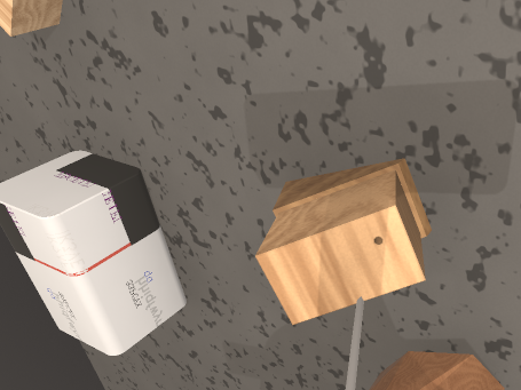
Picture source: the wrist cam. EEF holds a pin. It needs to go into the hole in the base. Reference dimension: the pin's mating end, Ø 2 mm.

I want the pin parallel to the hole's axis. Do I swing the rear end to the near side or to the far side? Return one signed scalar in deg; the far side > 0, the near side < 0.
0
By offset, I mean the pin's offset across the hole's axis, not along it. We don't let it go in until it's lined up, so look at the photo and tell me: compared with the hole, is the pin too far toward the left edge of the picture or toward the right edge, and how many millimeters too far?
Toward the left edge, 3.5 mm
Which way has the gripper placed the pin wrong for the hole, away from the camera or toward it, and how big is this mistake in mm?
Away from the camera, 7.8 mm.
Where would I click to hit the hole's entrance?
[378, 241]
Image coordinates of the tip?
[360, 296]
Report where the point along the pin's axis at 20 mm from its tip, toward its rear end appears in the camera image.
[356, 336]
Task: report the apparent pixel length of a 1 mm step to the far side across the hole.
3.1
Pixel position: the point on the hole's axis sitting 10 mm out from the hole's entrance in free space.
[377, 254]
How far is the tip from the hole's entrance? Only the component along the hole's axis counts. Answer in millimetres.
21.1 mm
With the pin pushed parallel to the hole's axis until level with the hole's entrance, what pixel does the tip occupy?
[364, 263]
